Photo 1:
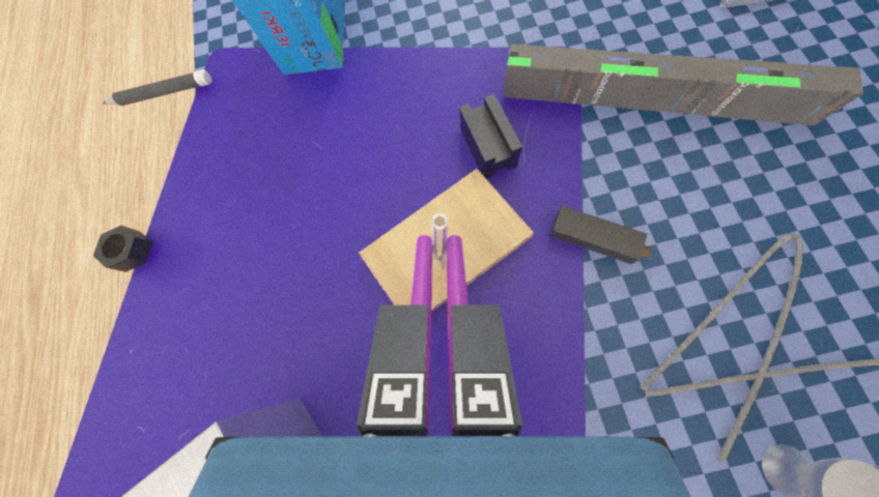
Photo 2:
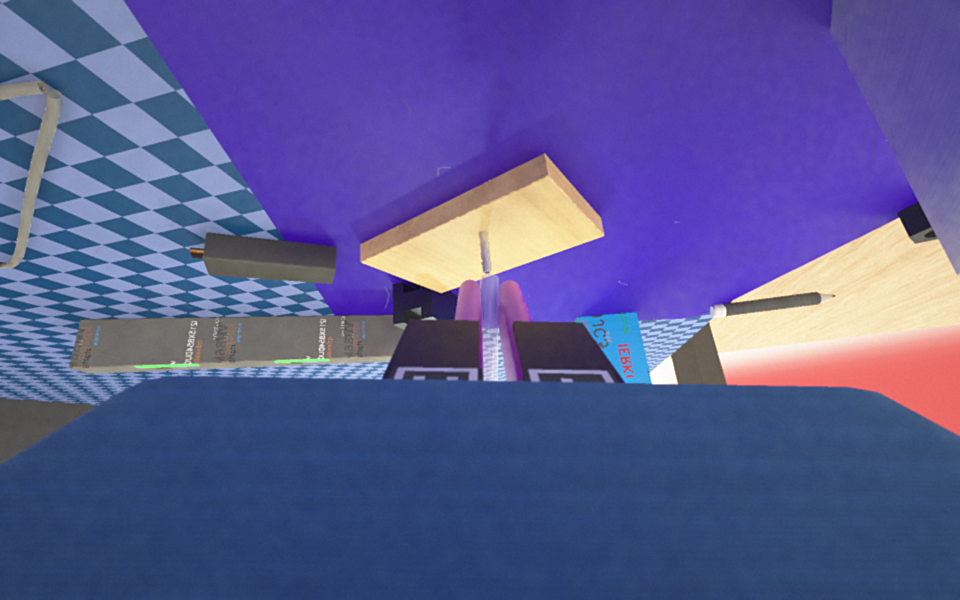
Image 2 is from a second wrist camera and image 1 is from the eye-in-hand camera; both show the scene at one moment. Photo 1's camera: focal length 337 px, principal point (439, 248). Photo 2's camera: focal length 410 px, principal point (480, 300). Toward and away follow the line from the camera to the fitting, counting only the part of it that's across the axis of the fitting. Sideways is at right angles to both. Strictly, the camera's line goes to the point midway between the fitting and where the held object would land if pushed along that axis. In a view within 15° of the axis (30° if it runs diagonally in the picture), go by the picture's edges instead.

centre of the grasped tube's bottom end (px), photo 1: (439, 256)
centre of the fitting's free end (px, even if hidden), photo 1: (441, 258)
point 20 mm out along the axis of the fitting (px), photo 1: (437, 248)
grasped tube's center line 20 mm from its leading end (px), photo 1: (439, 244)
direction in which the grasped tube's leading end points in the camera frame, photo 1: [0.00, 0.31, 0.95]
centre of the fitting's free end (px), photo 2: (487, 272)
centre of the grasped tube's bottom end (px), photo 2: (489, 277)
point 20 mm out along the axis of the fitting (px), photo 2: (492, 321)
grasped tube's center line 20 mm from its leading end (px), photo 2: (488, 327)
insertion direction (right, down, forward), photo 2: [-0.09, -0.94, 0.34]
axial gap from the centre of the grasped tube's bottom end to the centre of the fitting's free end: 1.6 mm
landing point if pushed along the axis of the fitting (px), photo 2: (489, 273)
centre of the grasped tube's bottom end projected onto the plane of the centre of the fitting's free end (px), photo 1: (439, 256)
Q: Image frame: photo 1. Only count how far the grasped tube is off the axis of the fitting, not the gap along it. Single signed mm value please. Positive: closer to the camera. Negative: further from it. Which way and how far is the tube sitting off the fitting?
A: -1.2
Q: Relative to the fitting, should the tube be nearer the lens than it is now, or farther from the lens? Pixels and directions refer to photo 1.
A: Nearer
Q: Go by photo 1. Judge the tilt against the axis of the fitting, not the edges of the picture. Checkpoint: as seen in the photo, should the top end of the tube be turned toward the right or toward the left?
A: left
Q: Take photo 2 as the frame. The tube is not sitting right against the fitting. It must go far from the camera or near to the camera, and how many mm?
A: Near to the camera, by 1.1 mm.
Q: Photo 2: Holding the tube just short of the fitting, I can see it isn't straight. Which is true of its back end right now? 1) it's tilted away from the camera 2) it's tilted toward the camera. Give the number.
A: 1
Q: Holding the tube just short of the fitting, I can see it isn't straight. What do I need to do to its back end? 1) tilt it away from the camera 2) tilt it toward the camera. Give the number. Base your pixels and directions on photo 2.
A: 2
